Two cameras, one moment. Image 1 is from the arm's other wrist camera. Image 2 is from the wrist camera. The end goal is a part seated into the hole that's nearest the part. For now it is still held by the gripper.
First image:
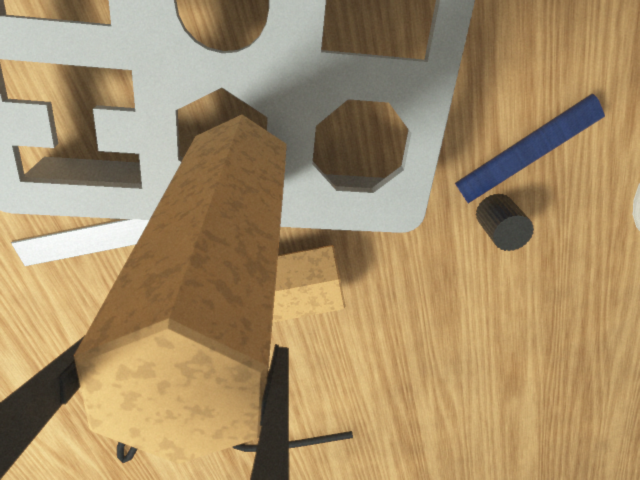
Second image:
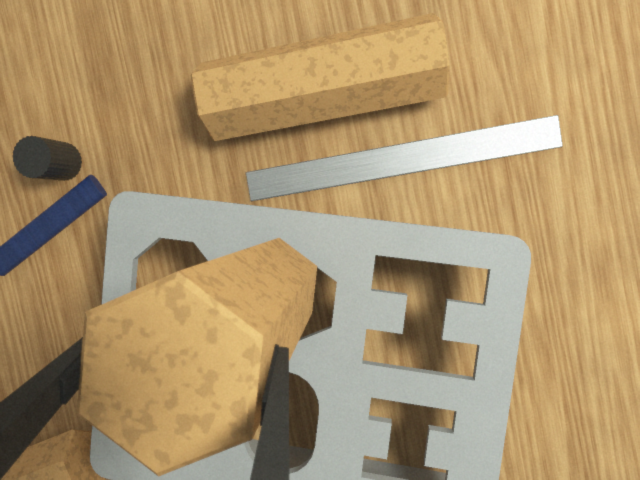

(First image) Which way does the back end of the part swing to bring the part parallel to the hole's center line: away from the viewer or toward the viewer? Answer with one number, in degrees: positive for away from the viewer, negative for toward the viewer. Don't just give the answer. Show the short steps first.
Leading end at (241, 163)
50 mm back along its center line: (224, 222)
If it were straight, that would be at (232, 221)
The difference has a component of 3.0 px away from the viewer
At about 2.71 px/mm, that's 3.0 / 2.71 = 1.1 mm
Its back end leans asin(1.1 / 50) = 1° that way, so its leading end points toward the viewer
Answer: -1
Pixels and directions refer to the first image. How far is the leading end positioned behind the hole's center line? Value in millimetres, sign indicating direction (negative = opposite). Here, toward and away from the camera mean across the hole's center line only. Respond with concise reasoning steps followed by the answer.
The first image: leading end at (241, 163), hole at (222, 139)
The second image: leading end at (274, 283), hole at (294, 299)
Let g be the gap along the axis, d the offset away from the first image's camera, and s the offset to the right in the first image
s ≈ 9.6 mm
In the first image it looks 7.0 mm out along the axis: 0.34 g + 0.94 d - 0.06 s = 7.0
In the second image it looks 1.2 mm out along the axis: 0.26 g - 0.87 d + 0.43 s = 1.2
Solving: g = 7.1 mm, d = 5.5 mm
Answer: 5.5
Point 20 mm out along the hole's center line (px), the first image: (217, 156)
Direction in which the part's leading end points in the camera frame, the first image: [-0.03, -0.52, 0.85]
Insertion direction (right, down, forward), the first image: [-0.08, -0.51, 0.86]
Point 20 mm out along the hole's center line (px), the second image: (285, 308)
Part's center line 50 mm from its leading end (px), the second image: (249, 305)
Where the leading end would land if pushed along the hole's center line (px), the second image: (278, 281)
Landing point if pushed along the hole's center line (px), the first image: (242, 156)
